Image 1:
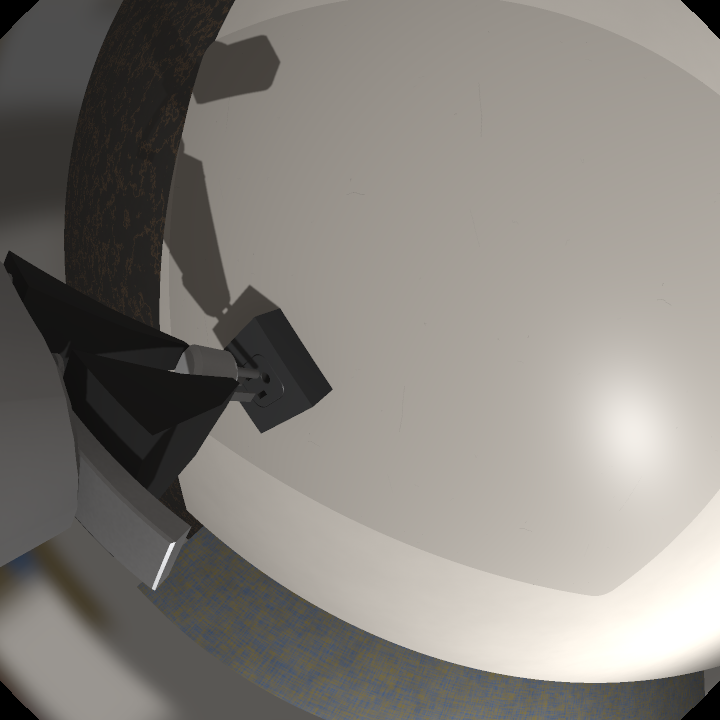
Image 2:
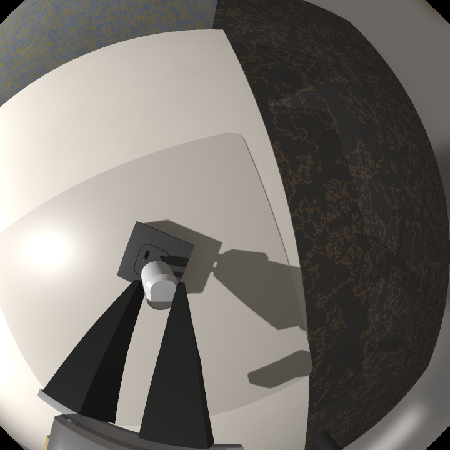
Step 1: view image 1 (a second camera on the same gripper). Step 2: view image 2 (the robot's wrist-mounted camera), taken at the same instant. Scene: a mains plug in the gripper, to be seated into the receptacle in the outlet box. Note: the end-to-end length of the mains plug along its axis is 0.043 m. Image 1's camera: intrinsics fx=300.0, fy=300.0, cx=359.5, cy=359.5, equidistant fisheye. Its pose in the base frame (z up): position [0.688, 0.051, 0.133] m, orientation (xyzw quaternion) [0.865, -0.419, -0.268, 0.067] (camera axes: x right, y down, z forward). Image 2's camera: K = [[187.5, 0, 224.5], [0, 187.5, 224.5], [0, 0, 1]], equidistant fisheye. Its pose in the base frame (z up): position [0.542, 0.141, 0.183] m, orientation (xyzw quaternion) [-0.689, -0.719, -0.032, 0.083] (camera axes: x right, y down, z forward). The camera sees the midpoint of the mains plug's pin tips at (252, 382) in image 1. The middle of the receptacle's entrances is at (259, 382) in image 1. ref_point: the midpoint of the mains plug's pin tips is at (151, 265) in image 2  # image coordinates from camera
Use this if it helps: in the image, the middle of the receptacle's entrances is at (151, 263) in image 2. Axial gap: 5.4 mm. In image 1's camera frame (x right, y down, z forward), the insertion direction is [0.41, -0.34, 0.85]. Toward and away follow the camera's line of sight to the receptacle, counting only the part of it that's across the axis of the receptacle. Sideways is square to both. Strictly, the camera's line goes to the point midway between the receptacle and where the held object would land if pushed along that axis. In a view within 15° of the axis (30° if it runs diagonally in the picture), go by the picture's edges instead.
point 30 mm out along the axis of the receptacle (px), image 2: (142, 268)
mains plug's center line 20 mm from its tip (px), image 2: (156, 277)
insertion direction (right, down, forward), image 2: [-0.16, 0.07, 0.98]
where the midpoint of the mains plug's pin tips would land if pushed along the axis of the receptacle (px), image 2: (153, 265)
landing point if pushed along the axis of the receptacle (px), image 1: (258, 378)
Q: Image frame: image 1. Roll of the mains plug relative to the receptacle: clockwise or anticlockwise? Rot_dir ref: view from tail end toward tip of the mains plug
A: anticlockwise
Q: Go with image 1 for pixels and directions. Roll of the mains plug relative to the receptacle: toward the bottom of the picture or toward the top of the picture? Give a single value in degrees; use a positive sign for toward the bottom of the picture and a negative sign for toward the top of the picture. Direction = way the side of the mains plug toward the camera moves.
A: -23.5
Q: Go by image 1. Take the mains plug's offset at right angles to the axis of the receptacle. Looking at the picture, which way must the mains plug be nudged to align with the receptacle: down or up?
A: Down
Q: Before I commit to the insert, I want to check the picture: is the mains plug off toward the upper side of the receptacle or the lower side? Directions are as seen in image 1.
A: It's off toward the upper side in the picture.
